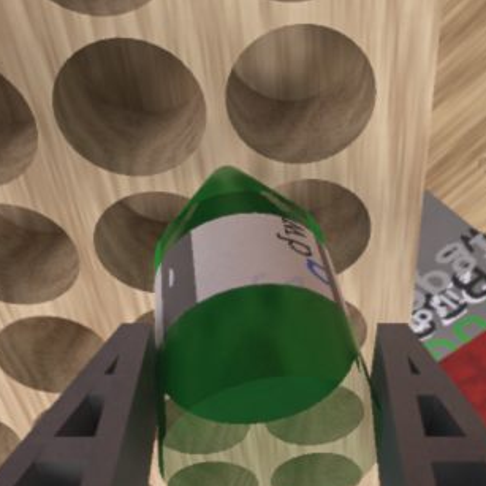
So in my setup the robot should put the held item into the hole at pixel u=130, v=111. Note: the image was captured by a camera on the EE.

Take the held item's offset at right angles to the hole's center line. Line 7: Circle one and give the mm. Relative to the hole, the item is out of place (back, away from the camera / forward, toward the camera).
Back, away from the camera, 6.4 mm
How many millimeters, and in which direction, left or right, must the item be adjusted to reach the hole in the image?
17.4 mm, left
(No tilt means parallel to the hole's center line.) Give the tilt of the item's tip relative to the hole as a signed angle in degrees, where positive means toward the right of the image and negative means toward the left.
-5°
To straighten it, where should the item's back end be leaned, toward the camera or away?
It should be leaned away from the camera.
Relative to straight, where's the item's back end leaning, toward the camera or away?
It's leaning toward the camera.
